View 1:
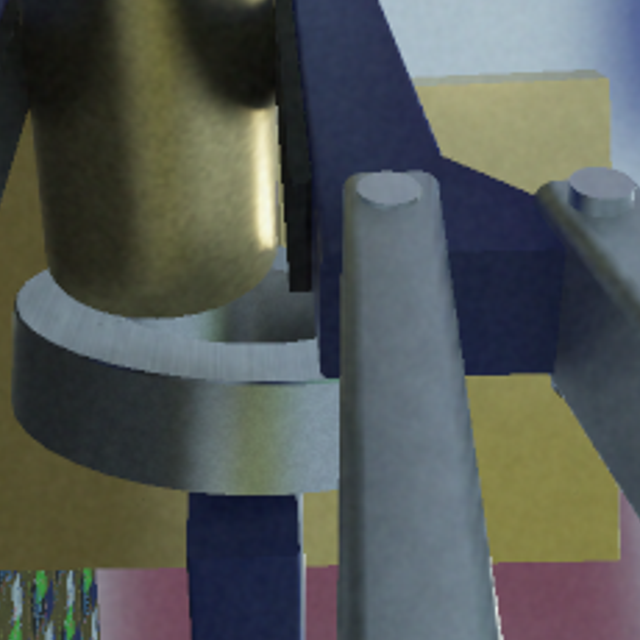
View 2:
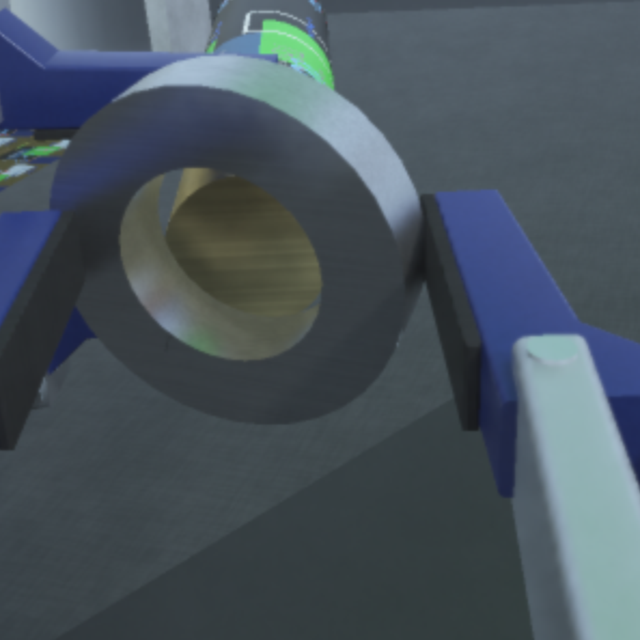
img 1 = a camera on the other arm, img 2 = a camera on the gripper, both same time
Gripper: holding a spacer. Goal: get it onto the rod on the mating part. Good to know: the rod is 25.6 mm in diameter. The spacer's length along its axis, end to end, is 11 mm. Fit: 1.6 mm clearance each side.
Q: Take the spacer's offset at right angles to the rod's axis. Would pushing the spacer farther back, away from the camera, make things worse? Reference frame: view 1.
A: Yes
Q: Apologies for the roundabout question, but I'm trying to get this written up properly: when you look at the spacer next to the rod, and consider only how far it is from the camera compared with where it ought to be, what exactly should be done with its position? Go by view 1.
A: Move it closer to the camera
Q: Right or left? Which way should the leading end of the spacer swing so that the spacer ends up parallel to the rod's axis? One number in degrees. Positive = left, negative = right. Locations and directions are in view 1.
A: +5
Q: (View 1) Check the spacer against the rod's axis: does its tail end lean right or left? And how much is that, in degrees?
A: left, 5 degrees
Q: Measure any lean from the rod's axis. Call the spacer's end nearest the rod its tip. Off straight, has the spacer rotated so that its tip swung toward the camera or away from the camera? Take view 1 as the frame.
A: Away from the camera
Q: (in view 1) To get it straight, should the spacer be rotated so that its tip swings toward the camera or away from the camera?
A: Toward the camera
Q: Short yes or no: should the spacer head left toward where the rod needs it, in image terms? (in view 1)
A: Yes
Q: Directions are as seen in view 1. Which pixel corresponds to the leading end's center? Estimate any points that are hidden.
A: (237, 301)
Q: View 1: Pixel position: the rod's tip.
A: (162, 245)
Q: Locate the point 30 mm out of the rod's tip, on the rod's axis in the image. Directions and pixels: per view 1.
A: (174, 448)
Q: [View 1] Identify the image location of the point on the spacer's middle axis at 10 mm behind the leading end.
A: (233, 384)
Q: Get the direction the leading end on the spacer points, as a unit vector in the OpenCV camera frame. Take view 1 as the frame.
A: [0.04, -0.99, -0.12]
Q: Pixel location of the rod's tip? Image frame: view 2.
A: (248, 254)
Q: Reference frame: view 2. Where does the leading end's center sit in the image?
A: (251, 228)
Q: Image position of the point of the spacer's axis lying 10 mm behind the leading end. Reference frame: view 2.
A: (221, 263)
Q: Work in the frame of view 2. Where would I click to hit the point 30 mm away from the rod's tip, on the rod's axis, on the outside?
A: (237, 357)
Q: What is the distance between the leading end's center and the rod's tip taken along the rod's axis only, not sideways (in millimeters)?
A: 9 mm
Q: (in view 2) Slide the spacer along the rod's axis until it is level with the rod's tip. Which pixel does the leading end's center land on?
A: (253, 204)
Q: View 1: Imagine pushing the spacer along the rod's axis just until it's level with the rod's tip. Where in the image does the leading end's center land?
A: (235, 236)
